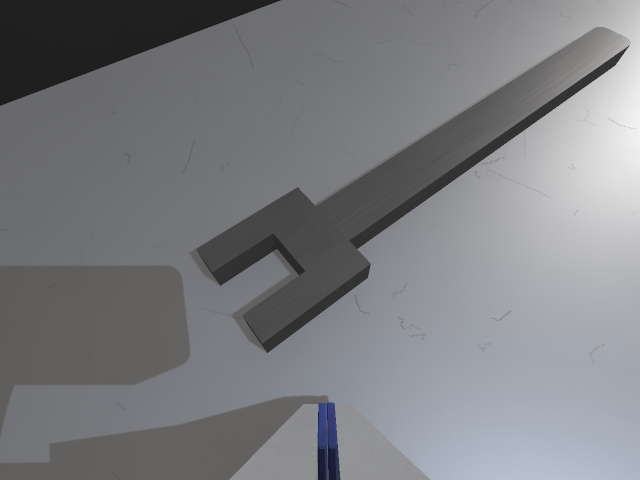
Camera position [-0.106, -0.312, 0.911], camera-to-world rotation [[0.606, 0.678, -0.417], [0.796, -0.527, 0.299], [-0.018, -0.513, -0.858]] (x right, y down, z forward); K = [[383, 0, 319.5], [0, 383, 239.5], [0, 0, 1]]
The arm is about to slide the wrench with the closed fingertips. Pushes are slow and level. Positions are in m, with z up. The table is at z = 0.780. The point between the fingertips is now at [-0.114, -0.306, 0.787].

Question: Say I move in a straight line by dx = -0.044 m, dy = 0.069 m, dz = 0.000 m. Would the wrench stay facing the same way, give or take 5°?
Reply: Yes

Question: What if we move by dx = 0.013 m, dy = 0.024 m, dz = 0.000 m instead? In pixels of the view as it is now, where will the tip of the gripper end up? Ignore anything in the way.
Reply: [418, 412]

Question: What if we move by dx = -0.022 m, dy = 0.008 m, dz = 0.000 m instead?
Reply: [305, 352]
